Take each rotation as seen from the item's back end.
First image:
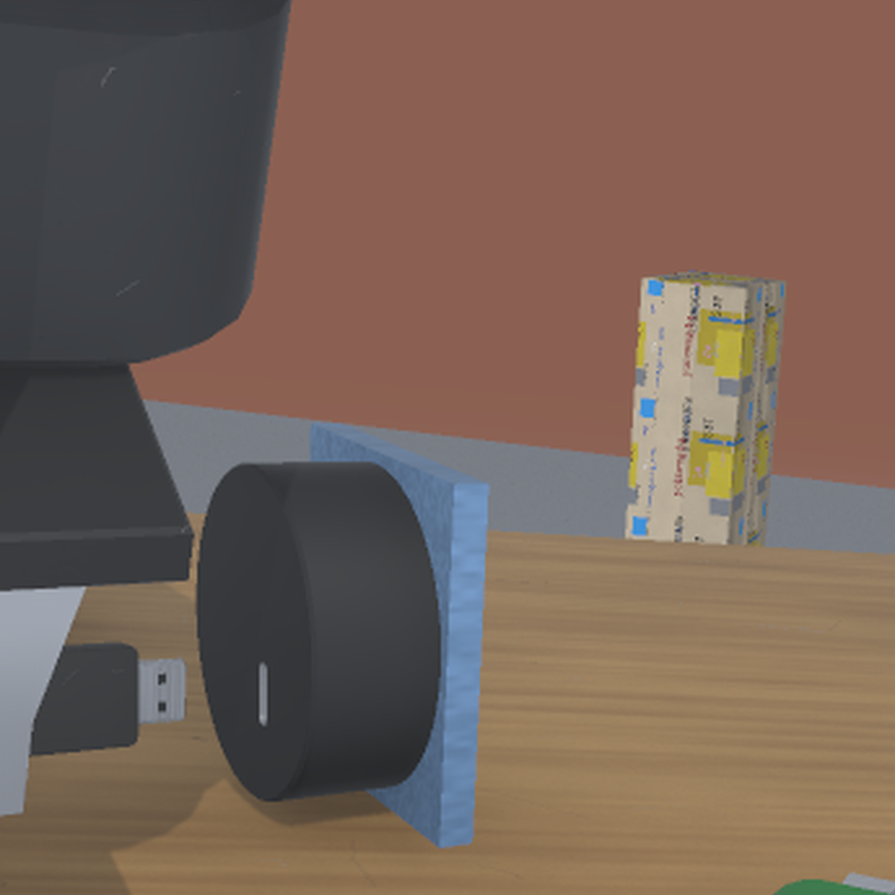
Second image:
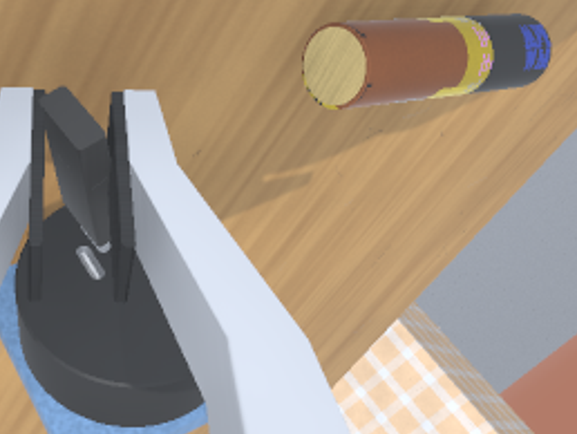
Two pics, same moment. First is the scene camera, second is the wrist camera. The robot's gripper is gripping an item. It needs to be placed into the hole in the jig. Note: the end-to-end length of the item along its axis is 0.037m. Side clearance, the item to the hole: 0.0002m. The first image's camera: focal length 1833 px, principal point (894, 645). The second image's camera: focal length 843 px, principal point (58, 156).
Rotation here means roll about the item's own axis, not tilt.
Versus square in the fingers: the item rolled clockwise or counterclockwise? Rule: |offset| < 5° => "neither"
counterclockwise
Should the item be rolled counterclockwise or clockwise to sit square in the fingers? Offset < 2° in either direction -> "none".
clockwise
